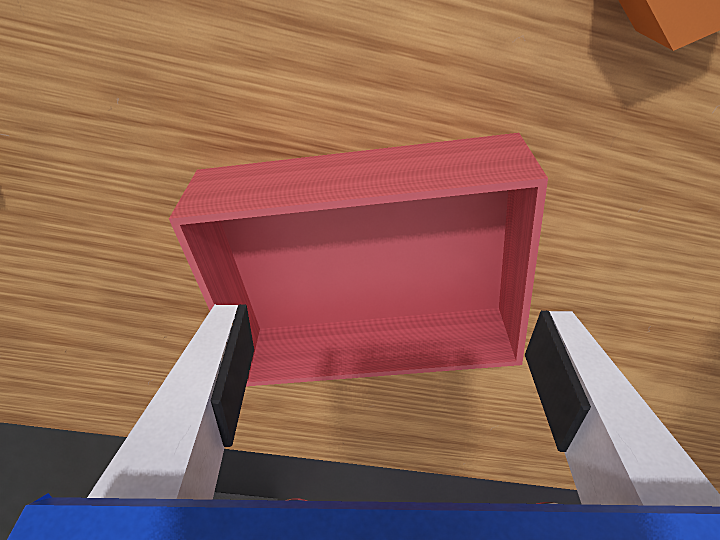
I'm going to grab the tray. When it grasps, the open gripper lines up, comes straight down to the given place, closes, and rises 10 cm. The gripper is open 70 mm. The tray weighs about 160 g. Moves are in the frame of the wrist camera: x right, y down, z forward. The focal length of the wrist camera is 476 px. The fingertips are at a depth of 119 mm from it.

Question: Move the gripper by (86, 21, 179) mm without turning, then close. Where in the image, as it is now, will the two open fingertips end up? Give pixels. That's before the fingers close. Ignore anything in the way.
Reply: (454, 326) and (566, 328)

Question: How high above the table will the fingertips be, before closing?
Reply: 34 mm

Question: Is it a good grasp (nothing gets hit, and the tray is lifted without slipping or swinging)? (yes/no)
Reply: yes

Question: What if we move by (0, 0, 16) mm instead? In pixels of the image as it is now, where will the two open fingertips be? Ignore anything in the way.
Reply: (263, 320) and (511, 325)

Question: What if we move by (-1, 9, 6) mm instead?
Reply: (252, 358) and (519, 363)

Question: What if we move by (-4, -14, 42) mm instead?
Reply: (268, 271) and (476, 275)
